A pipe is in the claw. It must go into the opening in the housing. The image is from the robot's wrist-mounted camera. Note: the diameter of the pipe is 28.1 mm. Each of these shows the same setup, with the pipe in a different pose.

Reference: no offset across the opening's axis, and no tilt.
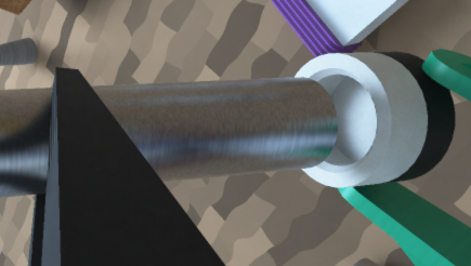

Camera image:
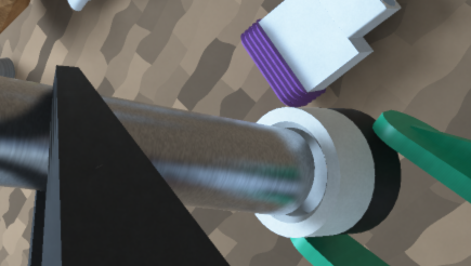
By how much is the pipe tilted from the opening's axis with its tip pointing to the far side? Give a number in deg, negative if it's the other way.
5

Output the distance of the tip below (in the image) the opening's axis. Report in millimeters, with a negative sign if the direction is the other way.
-0.2
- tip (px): (277, 171)
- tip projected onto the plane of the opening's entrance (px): (285, 171)

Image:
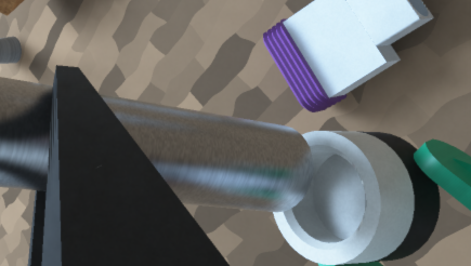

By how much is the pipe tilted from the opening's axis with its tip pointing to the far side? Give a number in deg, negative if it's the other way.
5

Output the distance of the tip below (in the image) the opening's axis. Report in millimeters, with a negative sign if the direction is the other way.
-9.2
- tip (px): (275, 168)
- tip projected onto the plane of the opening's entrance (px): (300, 168)

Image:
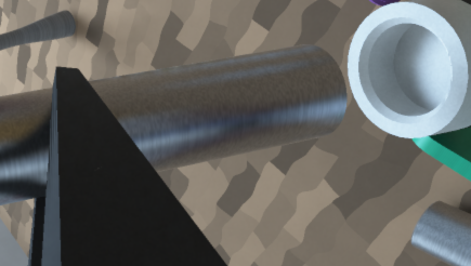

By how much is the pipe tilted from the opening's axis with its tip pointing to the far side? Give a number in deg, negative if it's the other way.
0

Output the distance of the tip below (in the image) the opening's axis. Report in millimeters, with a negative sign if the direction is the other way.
1.0
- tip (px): (309, 91)
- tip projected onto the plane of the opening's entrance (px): (396, 75)

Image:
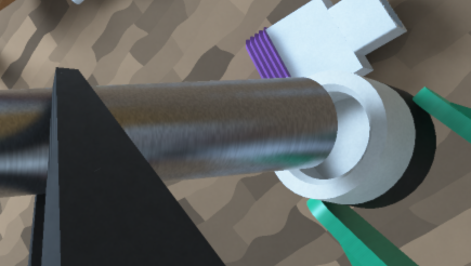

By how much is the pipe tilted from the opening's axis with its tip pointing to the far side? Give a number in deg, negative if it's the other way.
-5

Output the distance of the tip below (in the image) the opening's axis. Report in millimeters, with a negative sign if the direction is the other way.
-1.7
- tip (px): (300, 122)
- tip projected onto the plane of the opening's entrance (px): (329, 130)

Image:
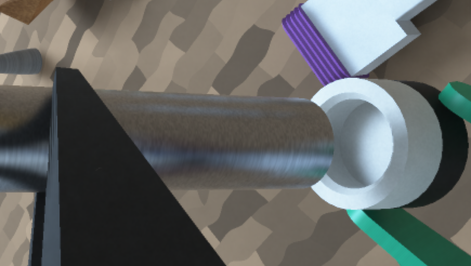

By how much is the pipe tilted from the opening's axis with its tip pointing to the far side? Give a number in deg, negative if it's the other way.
0

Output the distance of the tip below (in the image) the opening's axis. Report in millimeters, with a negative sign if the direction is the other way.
0.1
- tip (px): (297, 143)
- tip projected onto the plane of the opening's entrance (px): (346, 144)

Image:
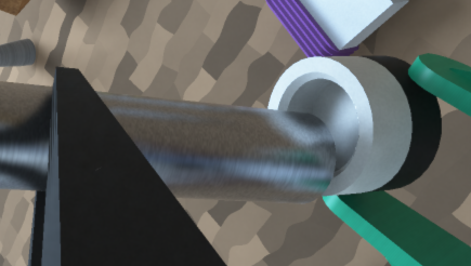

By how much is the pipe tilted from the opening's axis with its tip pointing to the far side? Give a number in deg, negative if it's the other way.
2

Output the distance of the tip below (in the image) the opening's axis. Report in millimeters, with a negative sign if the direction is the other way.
9.3
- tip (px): (299, 158)
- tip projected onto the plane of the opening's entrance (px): (305, 157)
